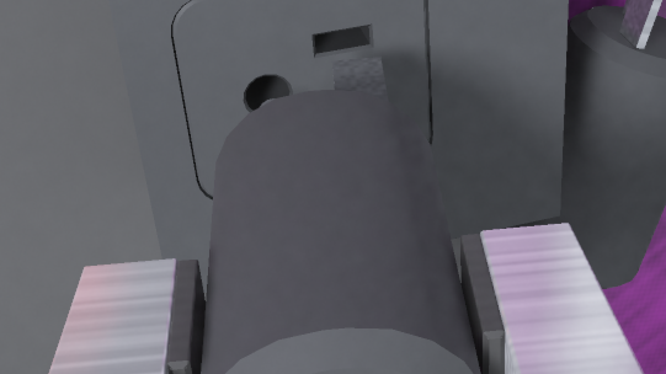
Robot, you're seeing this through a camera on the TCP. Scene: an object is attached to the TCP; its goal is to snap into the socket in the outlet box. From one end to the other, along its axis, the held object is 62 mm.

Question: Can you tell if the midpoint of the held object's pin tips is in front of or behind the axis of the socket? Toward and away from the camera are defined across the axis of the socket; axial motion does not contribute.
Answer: In front

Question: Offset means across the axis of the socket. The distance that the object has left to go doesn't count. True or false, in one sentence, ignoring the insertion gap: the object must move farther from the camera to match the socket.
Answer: True, it must move farther from the camera.

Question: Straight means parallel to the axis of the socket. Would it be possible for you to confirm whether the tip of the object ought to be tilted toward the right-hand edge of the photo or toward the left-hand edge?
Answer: It ought to be tilted toward the left-hand edge.

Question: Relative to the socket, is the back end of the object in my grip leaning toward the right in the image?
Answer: No
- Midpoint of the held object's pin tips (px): [320, 108]
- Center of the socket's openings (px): [310, 88]
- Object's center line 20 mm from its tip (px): [327, 192]
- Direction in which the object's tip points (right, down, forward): [-0.10, -0.56, 0.82]
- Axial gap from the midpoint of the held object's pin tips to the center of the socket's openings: 7.1 mm
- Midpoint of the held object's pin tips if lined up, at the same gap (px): [322, 113]
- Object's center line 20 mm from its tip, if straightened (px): [359, 189]
